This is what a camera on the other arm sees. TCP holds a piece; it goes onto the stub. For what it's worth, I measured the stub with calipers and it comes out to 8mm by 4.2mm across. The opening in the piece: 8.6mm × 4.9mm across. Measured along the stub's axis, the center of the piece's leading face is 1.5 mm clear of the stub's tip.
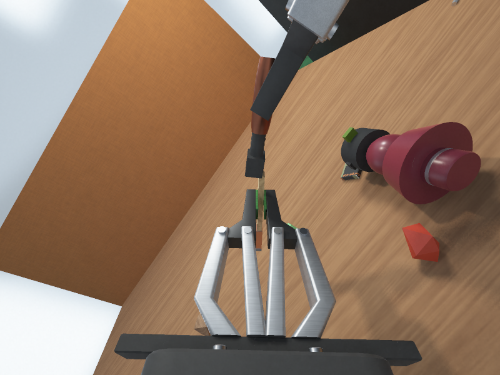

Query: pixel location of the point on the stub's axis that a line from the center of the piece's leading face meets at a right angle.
(261, 171)
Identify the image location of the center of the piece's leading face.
(253, 172)
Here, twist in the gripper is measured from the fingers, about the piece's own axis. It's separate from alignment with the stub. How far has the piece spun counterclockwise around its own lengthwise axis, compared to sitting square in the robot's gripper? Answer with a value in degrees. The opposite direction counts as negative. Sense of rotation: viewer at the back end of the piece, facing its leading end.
9
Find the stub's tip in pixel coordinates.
(261, 173)
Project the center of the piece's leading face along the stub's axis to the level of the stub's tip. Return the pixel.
(253, 174)
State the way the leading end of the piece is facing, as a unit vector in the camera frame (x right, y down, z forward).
[-0.11, 0.83, 0.55]
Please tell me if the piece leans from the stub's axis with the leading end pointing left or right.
left
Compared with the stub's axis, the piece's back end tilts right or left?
right
